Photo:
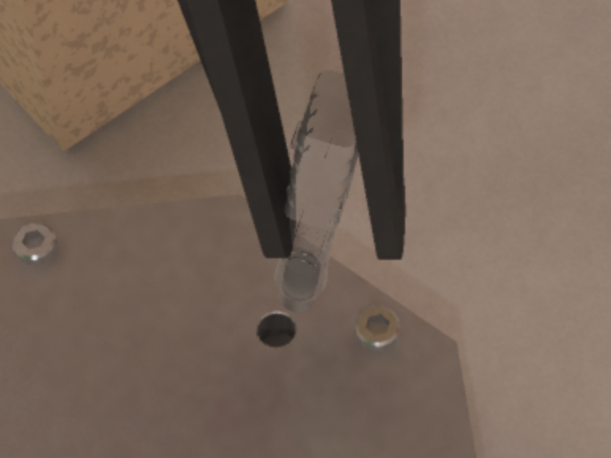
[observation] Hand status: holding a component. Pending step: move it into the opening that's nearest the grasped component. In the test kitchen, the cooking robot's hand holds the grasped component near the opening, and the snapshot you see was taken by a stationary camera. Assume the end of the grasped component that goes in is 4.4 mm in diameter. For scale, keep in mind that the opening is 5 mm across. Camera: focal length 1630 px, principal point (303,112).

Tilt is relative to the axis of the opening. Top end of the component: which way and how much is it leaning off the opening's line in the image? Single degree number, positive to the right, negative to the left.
8°
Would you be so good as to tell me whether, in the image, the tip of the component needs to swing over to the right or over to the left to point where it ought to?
It needs to swing 8° over to the right.
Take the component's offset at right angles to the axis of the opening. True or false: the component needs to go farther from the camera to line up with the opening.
True
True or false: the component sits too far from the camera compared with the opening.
False
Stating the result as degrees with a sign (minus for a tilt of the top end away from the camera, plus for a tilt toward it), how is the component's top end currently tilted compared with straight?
+4°
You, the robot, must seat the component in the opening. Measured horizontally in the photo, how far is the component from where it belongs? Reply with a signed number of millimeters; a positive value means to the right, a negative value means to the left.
+3.0 mm
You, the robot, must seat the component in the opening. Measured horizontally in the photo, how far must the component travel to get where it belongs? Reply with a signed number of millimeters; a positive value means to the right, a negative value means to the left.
-3.0 mm
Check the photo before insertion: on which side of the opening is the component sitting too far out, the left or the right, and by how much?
The right, 3.0 mm
